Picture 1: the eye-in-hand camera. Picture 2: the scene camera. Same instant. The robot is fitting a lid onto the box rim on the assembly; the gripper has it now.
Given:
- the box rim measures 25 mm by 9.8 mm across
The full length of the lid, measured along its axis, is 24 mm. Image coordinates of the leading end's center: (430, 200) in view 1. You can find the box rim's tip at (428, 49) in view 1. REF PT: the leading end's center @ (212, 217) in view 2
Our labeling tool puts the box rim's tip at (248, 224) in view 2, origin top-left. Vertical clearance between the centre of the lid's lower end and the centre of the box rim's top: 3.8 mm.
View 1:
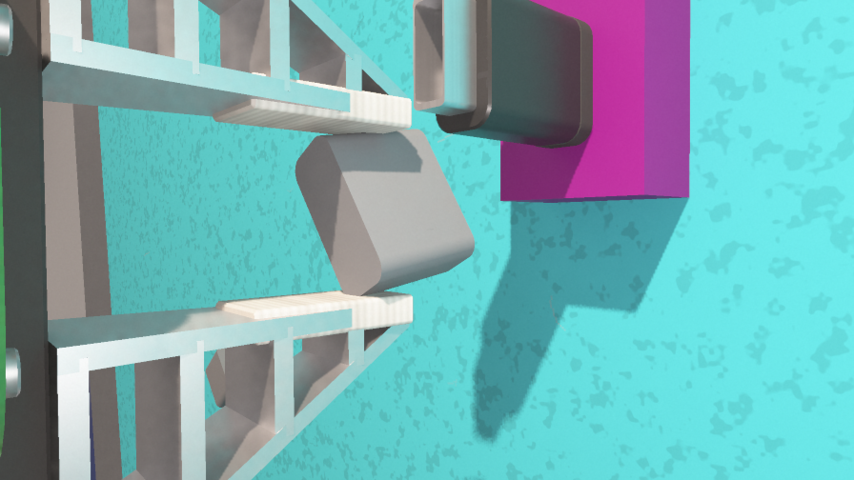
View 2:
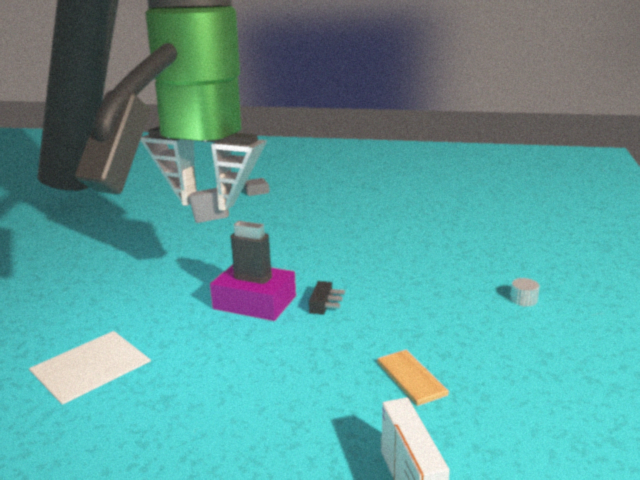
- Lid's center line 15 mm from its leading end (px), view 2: (208, 201)
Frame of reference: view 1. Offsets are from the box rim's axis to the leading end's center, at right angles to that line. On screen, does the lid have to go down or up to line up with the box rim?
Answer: Up
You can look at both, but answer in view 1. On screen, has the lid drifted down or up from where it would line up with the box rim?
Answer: Down
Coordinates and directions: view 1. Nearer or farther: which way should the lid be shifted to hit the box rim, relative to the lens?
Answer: Farther
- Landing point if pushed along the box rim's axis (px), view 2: (212, 221)
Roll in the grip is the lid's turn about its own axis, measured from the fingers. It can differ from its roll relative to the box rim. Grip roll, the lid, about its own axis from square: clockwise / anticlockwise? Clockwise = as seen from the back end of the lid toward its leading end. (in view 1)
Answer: Anticlockwise
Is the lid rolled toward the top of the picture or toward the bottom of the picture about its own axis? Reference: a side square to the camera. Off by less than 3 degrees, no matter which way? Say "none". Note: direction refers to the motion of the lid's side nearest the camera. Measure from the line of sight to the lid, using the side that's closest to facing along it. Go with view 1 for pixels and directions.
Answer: Up
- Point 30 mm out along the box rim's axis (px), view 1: (307, 17)
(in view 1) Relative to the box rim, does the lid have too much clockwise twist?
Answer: No.
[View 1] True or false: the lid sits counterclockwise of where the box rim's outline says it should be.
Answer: True.
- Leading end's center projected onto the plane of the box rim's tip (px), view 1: (443, 201)
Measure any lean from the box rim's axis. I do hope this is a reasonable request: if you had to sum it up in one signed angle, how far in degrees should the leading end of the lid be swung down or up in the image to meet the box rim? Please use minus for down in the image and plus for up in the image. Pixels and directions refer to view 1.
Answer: -9°
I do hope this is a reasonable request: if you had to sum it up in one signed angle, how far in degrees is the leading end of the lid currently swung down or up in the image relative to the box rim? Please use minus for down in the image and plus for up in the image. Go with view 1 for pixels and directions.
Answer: +9°
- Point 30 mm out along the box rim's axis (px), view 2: (245, 191)
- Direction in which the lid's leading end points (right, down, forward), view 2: [0.17, 0.92, 0.36]
